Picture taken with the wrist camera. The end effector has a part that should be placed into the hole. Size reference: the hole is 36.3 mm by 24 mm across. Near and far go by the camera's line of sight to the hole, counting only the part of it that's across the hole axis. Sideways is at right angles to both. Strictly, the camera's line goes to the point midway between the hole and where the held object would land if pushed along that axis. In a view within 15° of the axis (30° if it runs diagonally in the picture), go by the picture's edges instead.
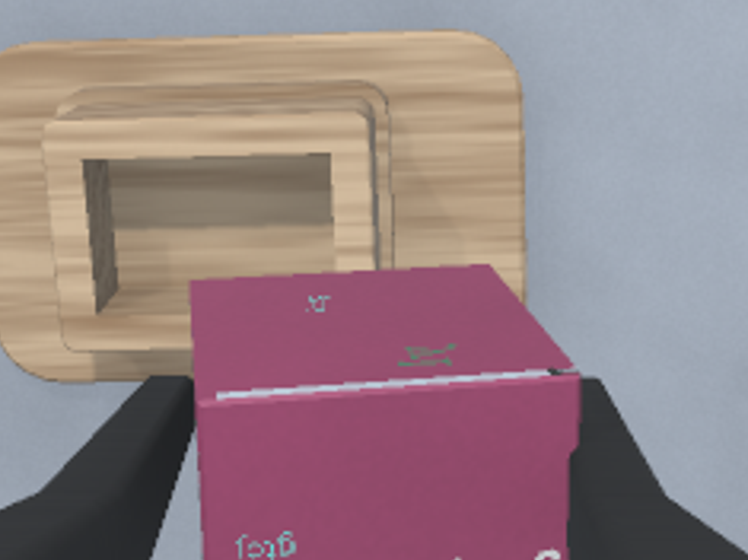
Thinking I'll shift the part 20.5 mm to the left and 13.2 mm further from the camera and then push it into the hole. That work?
No. Swing the part's tail end 10 degrees to the left and 5 degrees further from the camera, pivoting on its leading end. Then make that move, and push it straight in.

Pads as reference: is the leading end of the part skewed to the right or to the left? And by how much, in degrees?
Left, 12 degrees

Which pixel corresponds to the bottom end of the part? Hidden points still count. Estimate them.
[343, 355]

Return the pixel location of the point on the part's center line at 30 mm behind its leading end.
[388, 476]

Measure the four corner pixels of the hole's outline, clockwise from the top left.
[81, 159], [330, 152], [338, 310], [96, 316]

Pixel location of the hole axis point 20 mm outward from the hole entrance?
[186, 274]

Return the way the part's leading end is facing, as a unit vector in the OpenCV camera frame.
[-0.19, -0.24, 0.95]

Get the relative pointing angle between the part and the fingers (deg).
12 degrees

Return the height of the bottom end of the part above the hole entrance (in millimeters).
61.2 mm

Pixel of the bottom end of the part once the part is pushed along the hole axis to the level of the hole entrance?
[374, 214]

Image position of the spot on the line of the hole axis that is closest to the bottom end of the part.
[111, 385]

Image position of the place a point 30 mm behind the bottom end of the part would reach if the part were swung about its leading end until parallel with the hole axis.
[315, 480]
